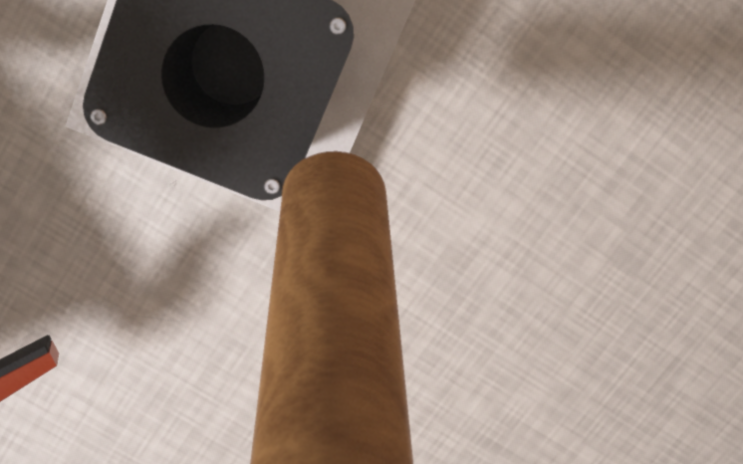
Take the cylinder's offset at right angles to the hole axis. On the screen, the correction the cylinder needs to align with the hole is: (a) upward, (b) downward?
(a) upward

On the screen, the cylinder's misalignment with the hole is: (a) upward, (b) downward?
(b) downward

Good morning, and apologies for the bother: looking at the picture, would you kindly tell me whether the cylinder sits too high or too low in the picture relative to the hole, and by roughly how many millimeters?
Too low, by 29.5 mm

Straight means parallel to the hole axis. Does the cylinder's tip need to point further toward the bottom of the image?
Yes

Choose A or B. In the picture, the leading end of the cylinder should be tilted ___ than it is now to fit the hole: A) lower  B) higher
A

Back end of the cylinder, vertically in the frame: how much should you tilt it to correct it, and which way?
18°, up

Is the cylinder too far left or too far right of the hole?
right

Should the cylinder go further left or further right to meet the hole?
left

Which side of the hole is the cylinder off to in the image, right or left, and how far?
Right, 31.8 mm
